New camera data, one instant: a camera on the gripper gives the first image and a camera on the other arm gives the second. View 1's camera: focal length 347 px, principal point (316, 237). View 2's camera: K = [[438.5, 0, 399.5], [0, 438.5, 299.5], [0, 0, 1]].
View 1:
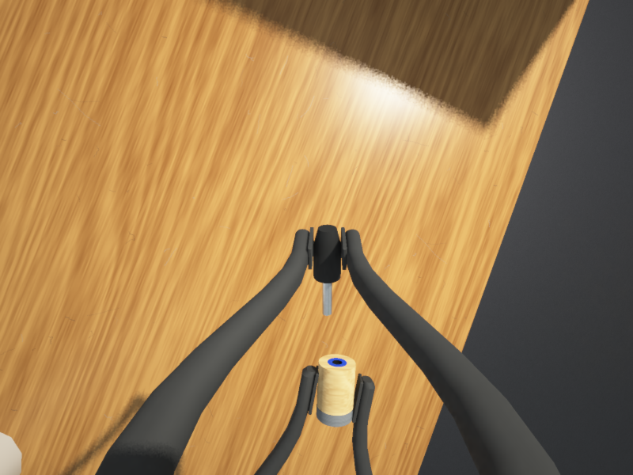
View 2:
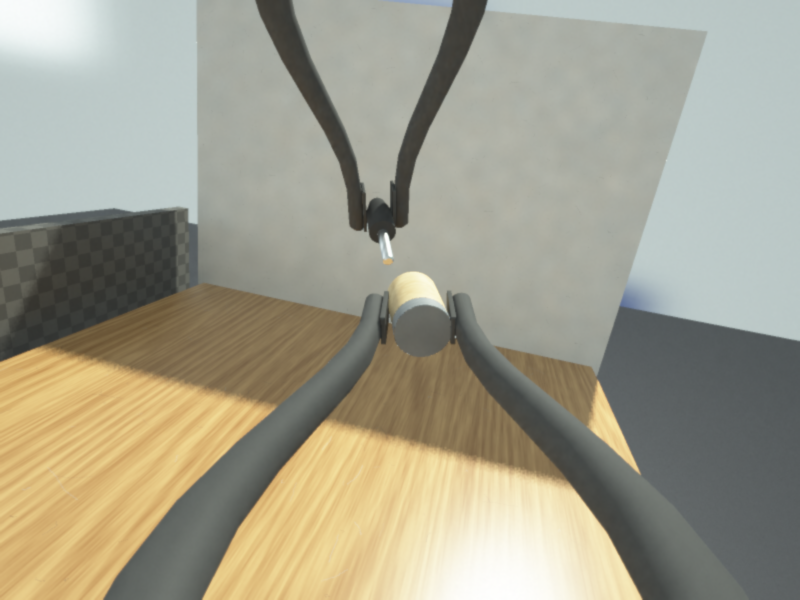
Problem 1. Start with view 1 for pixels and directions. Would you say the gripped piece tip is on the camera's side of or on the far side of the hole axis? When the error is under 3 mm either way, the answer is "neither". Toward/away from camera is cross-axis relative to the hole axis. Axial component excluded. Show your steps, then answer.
View 1: leading end at (326, 313), hole at (337, 362)
View 2: leading end at (388, 261), hole at (411, 295)
Let g be the gap along the axis, d the offset away from view 1's camera, and s the offset to the right in view 1
s ≈ -5.3 mm
In view 1 it looks 18.3 mm out along the axis: 0.9 g + 0.43 d + 0.01 s = 18.3
In view 2 it looks 14.1 mm out along the axis: 0.42 g - 0.88 d - 0.21 s = 14.1
Solving: g = 22.3 mm, d = -4.1 mm
So: Camera's side
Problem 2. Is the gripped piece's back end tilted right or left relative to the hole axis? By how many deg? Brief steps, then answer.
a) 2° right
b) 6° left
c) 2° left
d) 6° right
Leading end at (326, 313)
30 mm back along its center line: (327, 248)
If it were straight, that would be at (330, 241)
The difference has a component of 2.2 px left
At about 2.59 px/mm, that's 2.2 / 2.59 = 0.8 mm
Its back end leans asin(0.8 / 30) = 2° that way, so its leading end points right
So: c
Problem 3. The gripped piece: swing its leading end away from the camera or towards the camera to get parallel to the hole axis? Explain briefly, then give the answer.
If it were straight, the gripped piece would be seen about 72° from end-on
It's seen about 52° from end-on
Its back end leans 72 - 52 = 20° towards the camera, so its leading end points away from the camera
So: Towards
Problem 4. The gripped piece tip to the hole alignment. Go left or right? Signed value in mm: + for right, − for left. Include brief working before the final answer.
Leading end at (326, 313), hole at (337, 362)
Gap along the axis ≈ 22.3 mm
Pushed straight in, it lands at (324, 365)
Its miss has a component of 12.5 px left
Scale that way ≈ 2.38 px/mm
Offset = 12.5 / 2.38 = 5.3 mm
So: +5.3
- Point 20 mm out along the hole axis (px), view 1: (339, 316)
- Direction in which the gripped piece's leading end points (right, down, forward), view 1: [0.01, 0.91, 0.42]
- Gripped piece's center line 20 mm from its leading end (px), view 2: (381, 229)
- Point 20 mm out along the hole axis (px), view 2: (404, 272)
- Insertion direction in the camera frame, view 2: [0.10, 0.41, -0.91]
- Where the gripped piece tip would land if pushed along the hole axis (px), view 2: (394, 285)
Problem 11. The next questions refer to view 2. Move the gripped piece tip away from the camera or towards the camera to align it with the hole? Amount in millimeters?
5.0 mm away
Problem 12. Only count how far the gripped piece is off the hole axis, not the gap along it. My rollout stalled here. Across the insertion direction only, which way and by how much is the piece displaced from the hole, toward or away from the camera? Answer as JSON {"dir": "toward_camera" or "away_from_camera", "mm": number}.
{"dir": "toward_camera", "mm": 5.0}
